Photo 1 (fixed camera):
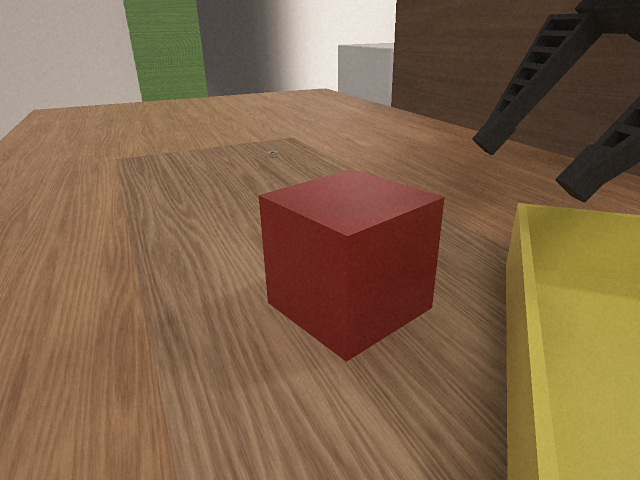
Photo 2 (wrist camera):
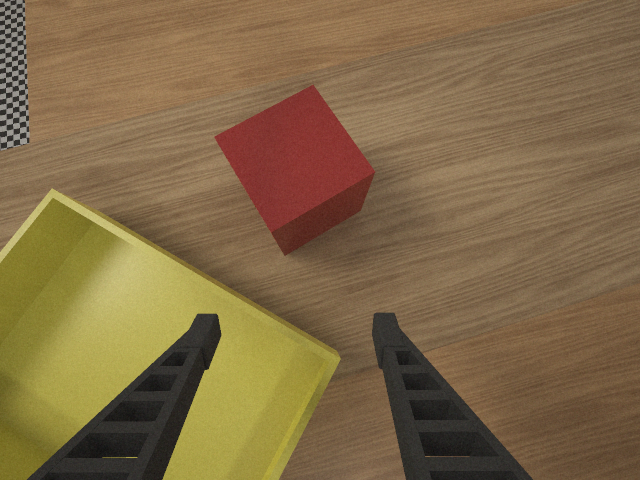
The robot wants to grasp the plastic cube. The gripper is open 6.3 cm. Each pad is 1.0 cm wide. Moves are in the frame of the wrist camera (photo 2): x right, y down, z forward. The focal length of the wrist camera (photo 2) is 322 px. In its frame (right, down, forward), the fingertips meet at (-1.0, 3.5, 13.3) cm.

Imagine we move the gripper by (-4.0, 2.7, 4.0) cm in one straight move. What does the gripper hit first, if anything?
The tray

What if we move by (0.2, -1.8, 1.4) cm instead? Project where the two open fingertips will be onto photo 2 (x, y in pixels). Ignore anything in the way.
(234, 277) and (371, 276)

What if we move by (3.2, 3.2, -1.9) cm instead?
(294, 429) and (472, 428)
